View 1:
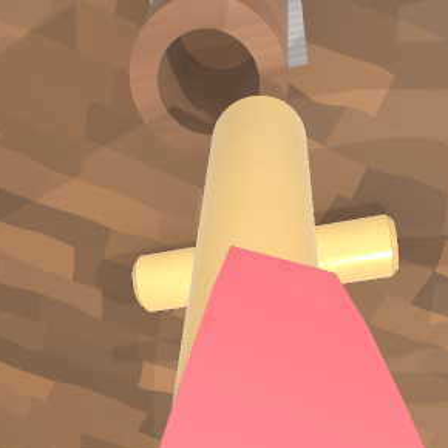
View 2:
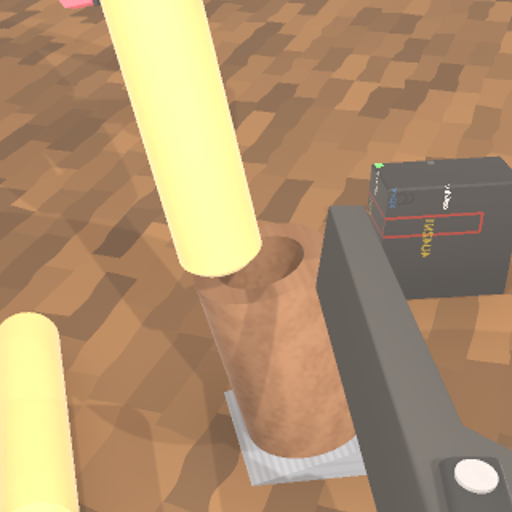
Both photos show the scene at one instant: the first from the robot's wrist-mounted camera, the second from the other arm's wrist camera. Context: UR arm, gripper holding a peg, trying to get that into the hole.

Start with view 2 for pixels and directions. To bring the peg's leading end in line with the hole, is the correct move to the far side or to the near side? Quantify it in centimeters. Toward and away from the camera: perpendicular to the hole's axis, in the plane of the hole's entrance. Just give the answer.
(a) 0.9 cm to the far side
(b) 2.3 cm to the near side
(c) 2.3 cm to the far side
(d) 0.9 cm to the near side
a

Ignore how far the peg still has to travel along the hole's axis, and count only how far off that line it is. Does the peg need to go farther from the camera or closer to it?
Farther from the camera, by 9 mm.

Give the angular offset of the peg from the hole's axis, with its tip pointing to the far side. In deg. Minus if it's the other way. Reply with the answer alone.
+1.5

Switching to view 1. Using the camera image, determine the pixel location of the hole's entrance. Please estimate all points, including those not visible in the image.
(208, 85)

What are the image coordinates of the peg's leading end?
(259, 139)

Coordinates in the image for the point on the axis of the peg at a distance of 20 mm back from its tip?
(257, 191)

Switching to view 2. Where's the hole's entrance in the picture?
(259, 261)

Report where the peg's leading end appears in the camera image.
(222, 257)

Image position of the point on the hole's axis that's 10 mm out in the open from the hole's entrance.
(248, 226)

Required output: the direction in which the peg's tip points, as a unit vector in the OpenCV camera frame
[0.28, 0.79, 0.55]

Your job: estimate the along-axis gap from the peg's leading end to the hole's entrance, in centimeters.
1.0

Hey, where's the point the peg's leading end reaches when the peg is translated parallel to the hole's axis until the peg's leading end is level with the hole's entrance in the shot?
(234, 293)

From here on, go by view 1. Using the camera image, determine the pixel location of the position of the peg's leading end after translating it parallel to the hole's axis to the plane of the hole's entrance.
(260, 115)
